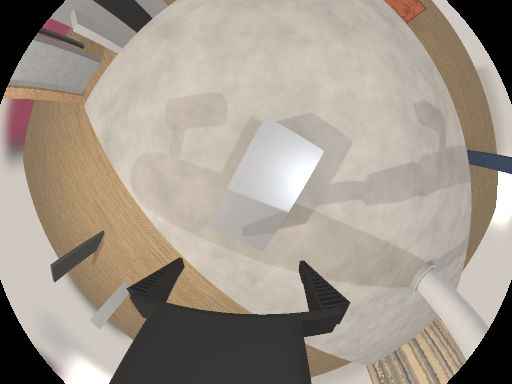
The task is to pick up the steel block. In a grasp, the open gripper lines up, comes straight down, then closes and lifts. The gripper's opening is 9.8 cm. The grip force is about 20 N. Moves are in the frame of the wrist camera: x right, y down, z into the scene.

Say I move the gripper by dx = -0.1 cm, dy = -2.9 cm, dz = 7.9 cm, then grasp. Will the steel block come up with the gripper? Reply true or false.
false

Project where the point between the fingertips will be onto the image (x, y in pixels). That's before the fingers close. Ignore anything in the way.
(243, 217)

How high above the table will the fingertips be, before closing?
0.4 cm
